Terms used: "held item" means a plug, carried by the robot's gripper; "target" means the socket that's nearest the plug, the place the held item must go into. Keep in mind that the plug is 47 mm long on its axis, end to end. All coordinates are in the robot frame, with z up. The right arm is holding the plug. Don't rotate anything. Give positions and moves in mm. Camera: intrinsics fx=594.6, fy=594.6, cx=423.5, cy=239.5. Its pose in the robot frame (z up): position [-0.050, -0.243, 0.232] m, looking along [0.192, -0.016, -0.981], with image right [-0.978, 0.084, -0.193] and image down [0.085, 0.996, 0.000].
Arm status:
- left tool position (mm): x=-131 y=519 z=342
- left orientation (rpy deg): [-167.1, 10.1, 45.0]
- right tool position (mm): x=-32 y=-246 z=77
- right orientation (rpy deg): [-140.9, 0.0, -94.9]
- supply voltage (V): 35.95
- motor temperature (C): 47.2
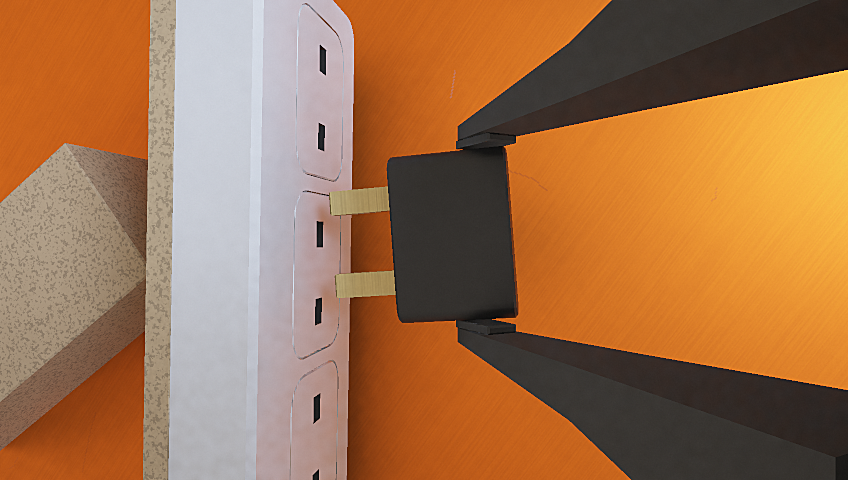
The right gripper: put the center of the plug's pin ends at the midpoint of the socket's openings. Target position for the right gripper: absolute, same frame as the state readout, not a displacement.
x=-24 y=-239 z=68
